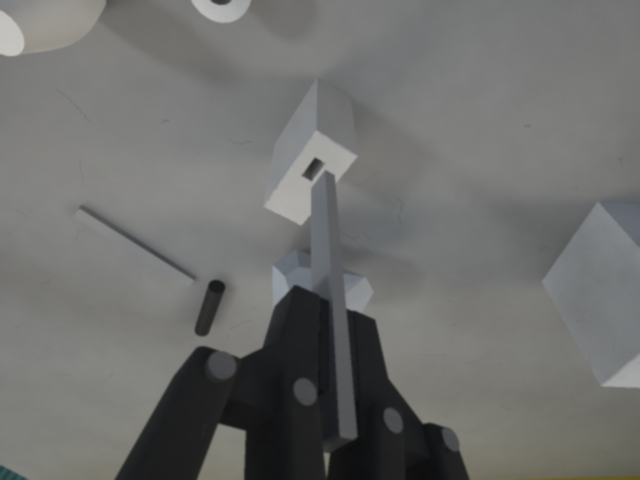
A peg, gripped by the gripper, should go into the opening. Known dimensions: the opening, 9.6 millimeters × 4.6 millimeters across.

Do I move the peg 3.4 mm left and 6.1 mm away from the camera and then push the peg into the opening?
Yes. It's already straight, so go ahead.
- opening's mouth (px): (313, 169)
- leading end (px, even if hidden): (322, 180)
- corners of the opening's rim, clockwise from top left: (315, 157), (325, 163), (311, 181), (301, 176)
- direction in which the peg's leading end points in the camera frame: [-0.02, -0.68, 0.73]
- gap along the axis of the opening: 16.8 mm
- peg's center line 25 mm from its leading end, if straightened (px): (322, 229)
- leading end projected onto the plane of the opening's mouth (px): (322, 155)
